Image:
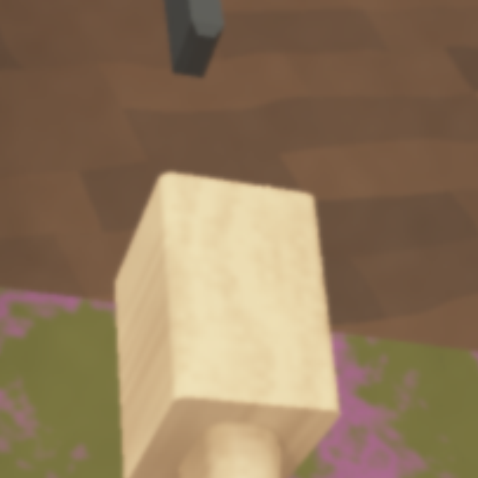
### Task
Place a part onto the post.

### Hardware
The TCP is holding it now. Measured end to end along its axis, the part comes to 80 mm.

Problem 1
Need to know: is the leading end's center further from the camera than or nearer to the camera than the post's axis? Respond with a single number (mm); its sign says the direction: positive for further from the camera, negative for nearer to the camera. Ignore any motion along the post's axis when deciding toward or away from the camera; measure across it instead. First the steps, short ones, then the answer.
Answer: Leading end at x=210, y=241, post at x=198, y=56
Gap along the axis ≈ 20.5 mm
Pushed straight on, it lands at x=190, y=84
Its miss has a component of 27.2 px further from the camera
Scale that way ≈ 7.09 px/mm
Offset = 27.2 / 7.09 = 3.8 mm
=> 3.8
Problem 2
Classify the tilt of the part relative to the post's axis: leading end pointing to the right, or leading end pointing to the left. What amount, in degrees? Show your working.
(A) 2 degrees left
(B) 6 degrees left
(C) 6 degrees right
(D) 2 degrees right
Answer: Leading end at x=210, y=241
20 mm back along its center line: x=225, y=419
If it were straight, that would be at x=232, y=415
The difference has a component of 7.9 px to the left
At about 10.75 px/mm, that's 7.9 / 10.75 = 0.7 mm
Its back end leans asin(0.7 / 20) = 2° that way, so its leading end points to the right
=> D
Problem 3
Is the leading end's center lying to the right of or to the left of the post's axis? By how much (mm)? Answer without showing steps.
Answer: Left, 1.2 mm
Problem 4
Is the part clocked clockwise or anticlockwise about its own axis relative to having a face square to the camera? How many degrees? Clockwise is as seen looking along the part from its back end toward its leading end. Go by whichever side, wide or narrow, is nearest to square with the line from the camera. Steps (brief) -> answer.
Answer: Across its leading end, its midline runs from x=135, y=230 to x=282, y=250
Square to the camera, that would run from x=133, y=247 to x=287, y=235
So it's rolled about 20° clockwise
=> Clockwise, 20 degrees
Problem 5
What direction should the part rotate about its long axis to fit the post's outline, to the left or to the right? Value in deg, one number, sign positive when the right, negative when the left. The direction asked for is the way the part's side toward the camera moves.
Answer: 0
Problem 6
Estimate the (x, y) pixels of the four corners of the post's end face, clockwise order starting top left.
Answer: x=198, y=34, x=214, y=37, x=199, y=77, x=183, y=74
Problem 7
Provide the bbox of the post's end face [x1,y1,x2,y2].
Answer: [183, 34, 214, 77]
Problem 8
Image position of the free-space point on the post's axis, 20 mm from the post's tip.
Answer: x=218, y=211
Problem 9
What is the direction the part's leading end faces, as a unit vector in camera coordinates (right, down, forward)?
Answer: [-0.08, -0.92, 0.39]
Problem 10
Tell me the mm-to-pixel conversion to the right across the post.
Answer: 9.7
